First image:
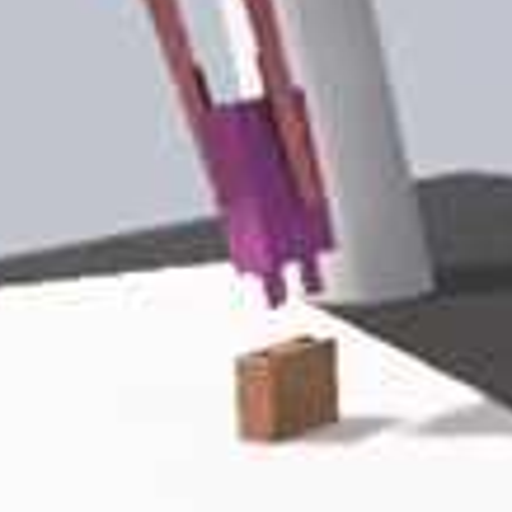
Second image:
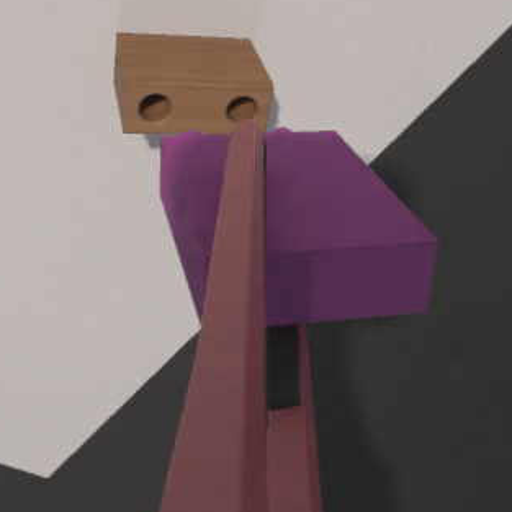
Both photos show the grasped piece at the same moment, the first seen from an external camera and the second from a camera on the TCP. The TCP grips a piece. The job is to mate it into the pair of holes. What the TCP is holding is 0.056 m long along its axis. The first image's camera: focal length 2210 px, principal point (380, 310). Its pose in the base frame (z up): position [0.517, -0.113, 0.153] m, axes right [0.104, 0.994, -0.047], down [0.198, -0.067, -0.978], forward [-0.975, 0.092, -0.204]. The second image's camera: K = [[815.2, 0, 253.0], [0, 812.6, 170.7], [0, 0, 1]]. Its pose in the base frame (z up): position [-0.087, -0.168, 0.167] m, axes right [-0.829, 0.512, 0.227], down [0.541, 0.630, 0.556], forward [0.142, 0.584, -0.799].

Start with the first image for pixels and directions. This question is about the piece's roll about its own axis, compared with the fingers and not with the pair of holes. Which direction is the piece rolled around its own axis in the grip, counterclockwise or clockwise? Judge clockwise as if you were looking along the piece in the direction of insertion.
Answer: clockwise

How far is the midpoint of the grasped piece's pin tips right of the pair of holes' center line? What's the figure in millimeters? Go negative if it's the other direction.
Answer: 3.6

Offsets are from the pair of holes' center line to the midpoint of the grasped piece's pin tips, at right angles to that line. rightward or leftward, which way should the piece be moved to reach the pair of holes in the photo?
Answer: leftward

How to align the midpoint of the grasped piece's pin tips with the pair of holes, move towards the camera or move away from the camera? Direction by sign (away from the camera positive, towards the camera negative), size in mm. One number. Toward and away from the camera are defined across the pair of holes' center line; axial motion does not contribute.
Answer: -3.9

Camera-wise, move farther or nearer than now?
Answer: Nearer

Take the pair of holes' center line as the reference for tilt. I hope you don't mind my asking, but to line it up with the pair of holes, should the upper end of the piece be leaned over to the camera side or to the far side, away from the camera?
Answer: Camera side

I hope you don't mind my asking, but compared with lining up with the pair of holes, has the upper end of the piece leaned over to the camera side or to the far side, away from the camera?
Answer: Far side

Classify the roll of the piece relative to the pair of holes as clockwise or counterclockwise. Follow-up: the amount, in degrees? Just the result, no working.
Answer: counterclockwise, 3.5°
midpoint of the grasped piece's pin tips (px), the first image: (296, 301)
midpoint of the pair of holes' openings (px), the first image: (285, 346)
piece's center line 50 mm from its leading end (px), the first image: (256, 118)
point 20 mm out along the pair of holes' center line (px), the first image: (281, 273)
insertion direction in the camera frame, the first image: [0.05, 0.98, 0.20]
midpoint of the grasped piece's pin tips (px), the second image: (235, 141)
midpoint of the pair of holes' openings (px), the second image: (199, 110)
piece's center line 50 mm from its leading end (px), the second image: (310, 266)
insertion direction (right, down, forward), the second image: [-0.23, -0.56, 0.80]
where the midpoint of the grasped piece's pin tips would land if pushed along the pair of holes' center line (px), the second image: (224, 112)
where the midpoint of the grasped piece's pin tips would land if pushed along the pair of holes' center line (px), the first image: (298, 342)

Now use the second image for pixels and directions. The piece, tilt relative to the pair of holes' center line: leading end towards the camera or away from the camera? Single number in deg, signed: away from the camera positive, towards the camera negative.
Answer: 10.2
